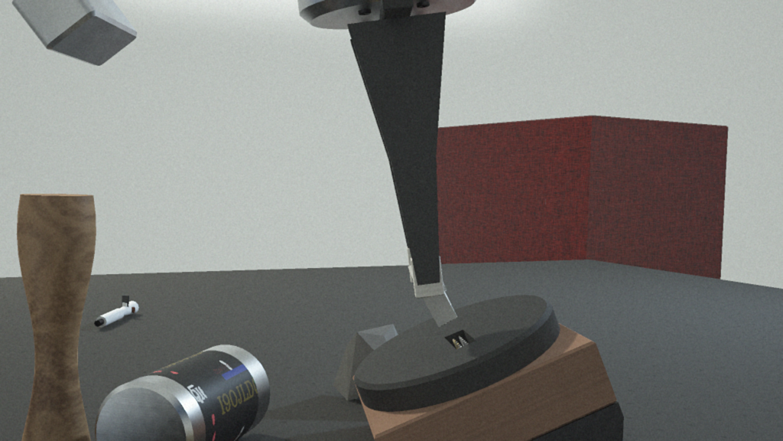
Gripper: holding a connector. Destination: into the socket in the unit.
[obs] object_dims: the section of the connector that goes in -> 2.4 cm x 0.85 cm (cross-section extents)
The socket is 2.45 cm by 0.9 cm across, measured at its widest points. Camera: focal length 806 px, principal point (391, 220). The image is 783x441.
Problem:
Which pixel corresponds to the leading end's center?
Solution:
(443, 311)

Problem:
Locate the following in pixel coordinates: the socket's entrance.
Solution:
(459, 339)

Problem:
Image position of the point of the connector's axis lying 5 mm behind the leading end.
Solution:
(437, 301)

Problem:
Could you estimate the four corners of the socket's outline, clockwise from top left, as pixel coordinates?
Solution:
(444, 337), (462, 329), (476, 340), (456, 349)

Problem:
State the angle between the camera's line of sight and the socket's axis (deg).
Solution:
75 degrees

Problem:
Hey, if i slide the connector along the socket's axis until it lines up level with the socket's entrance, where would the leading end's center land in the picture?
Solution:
(455, 343)

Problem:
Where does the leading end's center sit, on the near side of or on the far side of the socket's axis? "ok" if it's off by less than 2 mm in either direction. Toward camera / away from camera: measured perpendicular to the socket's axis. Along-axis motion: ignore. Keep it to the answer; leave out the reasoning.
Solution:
near side

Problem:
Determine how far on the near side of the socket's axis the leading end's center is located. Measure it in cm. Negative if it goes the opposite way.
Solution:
0.5

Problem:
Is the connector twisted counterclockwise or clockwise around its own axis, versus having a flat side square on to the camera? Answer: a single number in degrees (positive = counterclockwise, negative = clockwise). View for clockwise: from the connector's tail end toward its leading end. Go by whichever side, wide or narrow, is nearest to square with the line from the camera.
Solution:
-2

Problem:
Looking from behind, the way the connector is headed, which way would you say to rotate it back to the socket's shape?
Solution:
Counterclockwise.

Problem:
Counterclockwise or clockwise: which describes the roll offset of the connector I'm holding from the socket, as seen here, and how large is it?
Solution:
Clockwise, 7°.

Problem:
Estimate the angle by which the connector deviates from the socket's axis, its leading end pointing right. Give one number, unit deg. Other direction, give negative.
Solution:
7

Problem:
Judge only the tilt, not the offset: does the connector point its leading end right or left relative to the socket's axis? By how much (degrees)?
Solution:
right, 7 degrees

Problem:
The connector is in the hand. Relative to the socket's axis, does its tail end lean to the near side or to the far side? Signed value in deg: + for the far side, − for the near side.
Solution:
-12

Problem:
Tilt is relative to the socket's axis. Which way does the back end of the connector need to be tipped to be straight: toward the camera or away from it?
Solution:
The back end needs to be tipped away from the camera.
